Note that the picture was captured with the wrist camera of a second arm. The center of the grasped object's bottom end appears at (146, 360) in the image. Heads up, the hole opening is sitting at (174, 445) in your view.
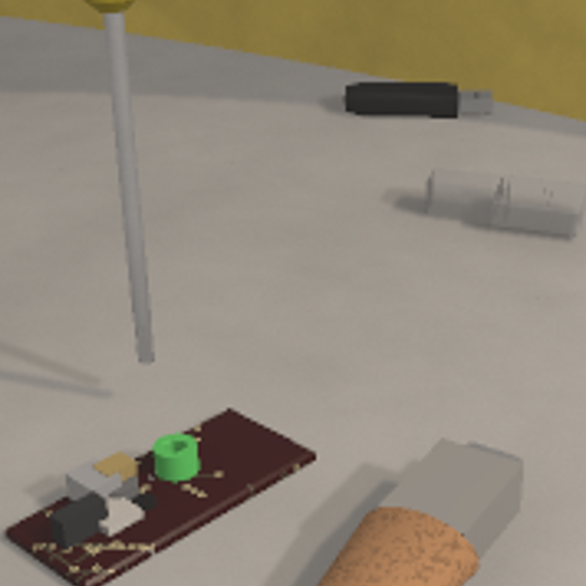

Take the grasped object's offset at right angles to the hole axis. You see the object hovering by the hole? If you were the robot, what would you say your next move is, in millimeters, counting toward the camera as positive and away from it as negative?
+32.3 mm
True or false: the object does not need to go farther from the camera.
True
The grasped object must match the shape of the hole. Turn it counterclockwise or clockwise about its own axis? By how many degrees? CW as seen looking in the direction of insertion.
Can't tell exactly from this view: probably between 36.0 deg clockwise and 36.0 deg counterclockwise. I'd look again from closer, or from another side.
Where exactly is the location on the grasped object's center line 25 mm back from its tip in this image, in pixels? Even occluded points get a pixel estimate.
(136, 258)
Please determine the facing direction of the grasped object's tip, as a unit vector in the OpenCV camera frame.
[0.04, 0.78, 0.62]
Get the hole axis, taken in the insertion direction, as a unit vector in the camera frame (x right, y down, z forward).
[0.04, 0.78, 0.62]
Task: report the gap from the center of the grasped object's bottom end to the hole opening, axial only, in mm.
2.2
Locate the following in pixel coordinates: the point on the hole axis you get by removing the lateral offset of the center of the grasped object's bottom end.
(174, 436)
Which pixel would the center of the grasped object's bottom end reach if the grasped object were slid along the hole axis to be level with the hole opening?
(147, 369)
